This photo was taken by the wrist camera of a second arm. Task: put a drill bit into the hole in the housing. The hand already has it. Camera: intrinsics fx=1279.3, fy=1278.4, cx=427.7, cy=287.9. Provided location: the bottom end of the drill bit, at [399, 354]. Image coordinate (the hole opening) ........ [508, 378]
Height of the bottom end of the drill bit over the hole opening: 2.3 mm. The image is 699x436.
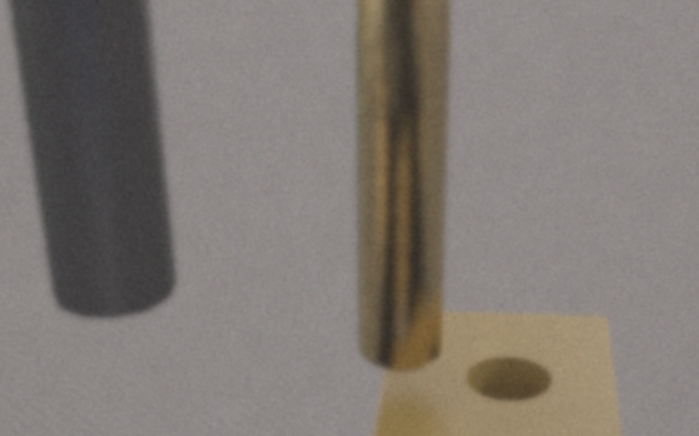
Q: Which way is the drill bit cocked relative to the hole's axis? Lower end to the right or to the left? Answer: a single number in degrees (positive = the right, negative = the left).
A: -1.2
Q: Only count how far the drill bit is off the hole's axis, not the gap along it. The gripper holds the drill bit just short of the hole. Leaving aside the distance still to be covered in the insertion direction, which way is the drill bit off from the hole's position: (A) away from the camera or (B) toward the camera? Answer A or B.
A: B
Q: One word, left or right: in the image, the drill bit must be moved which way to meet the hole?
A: right
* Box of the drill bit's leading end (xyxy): [366, 338, 433, 371]
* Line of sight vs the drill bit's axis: 59.9°
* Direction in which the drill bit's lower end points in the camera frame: [-0.02, 0.89, 0.46]
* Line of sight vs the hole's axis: 59.0°
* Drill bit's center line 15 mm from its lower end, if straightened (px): [397, 142]
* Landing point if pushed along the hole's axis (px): [400, 384]
